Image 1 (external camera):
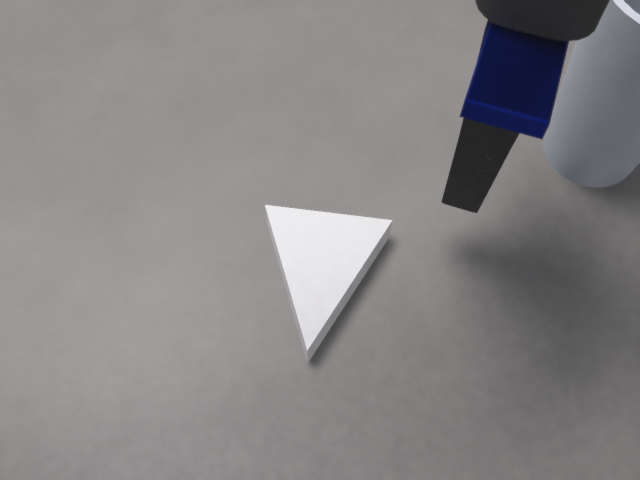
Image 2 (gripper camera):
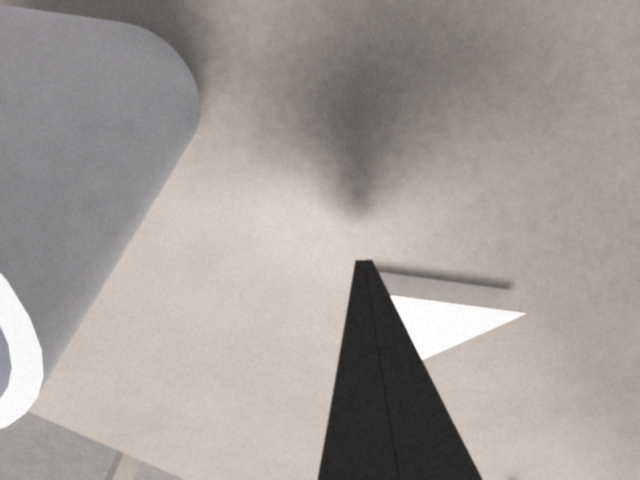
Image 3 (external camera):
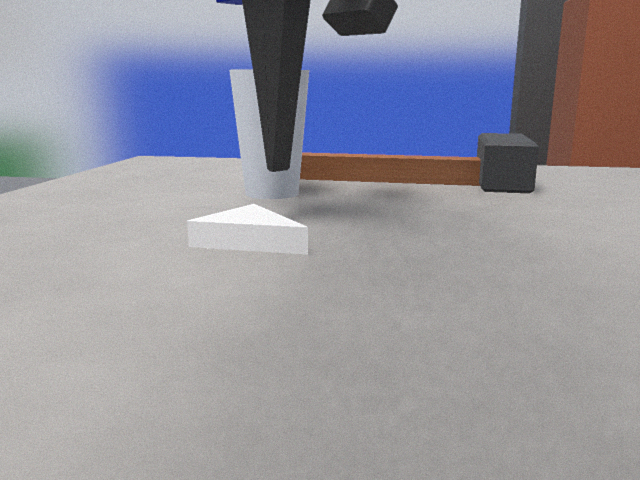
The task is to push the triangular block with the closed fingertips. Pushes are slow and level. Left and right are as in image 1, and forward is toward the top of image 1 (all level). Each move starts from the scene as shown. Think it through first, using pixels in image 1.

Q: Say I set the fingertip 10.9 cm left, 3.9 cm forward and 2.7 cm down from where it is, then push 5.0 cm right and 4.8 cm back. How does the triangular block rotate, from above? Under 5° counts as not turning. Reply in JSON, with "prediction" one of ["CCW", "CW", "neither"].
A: Center of mass: [321, 263]
Path: [199, 163] to [308, 257]
Looking along the push, its line passes 0.1 cm right of the center of mass.
That leaves almost no lever to turn it.
Answer: {"prediction": "neither"}

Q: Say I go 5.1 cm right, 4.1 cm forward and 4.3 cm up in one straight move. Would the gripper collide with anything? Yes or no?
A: Path of the gripper's tip: [460, 204] to [610, 45]
Height above the table: 3.2 cm to 7.6 cm
After 5.9 cm, a finger hits the cup at [628, 14].
Answer: Yes

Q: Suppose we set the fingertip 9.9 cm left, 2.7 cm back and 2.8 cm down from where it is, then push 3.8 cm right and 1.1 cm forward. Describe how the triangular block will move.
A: Center of mass: [321, 263]
Path: [209, 295] to [304, 271]
The line of the push goes through the center of mass.
That leaves almost no lever to turn it.
Answer: It slides along with almost no turn.

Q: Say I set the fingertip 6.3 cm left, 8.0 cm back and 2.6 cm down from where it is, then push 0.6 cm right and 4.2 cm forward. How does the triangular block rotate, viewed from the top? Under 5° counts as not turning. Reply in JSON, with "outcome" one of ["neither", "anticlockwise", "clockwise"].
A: Center of mass: [321, 263]
Path: [296, 426] to [312, 320]
The line of the push goes through the center of mass.
That leaves almost no lever to turn it.
Answer: {"outcome": "neither"}

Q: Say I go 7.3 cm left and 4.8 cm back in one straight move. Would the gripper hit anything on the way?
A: Path of the gripper's tip: [460, 204] to [268, 316]
Height above the table: 3.2 cm to 3.2 cm
Nothing is in the way.
Answer: No.
